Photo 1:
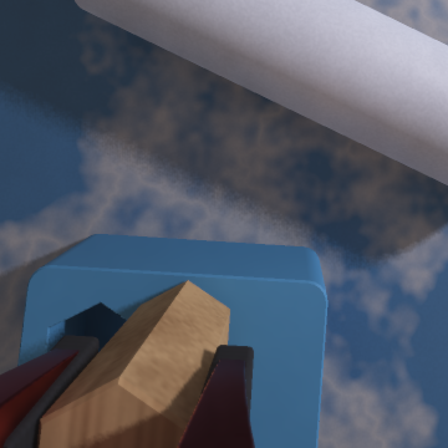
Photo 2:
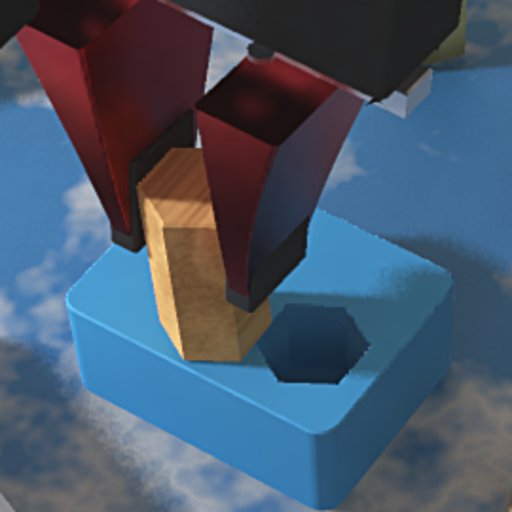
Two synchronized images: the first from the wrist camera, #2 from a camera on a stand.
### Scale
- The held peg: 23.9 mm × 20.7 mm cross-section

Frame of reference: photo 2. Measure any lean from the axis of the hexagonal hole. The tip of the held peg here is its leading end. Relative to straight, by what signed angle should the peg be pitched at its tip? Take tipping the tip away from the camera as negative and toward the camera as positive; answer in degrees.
+3°
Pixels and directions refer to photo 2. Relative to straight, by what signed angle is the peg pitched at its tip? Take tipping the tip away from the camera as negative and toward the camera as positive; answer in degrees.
-3°
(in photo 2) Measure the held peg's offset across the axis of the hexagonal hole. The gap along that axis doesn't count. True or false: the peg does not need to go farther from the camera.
True
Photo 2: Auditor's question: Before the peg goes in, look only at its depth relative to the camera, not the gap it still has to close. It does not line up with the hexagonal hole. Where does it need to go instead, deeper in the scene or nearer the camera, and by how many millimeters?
Nearer the camera, 6.8 mm
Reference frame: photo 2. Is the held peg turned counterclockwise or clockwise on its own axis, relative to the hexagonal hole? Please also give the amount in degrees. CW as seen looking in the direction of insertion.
counterclockwise, 1°
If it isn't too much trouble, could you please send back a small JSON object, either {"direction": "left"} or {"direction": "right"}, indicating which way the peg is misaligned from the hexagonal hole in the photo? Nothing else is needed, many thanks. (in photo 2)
{"direction": "left"}
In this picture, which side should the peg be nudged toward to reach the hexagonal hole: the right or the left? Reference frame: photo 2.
It should be nudged toward the right.
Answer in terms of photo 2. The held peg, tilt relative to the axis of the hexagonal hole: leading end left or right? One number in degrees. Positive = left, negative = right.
-1
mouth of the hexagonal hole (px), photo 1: [93, 359]
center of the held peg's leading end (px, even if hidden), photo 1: [183, 333]
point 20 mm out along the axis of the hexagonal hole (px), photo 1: [48, 416]
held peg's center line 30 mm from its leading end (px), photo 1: [141, 411]
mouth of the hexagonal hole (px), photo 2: [312, 343]
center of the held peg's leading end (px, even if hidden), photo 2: [216, 323]
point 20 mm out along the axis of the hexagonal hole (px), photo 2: [309, 280]
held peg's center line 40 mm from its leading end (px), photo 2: [198, 198]
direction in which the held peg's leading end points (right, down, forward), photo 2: [-0.01, 0.53, 0.85]
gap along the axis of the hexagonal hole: 0.7 mm
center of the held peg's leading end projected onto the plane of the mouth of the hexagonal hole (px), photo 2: [216, 325]
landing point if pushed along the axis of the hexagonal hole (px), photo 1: [184, 331]
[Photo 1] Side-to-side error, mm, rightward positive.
20.5 mm
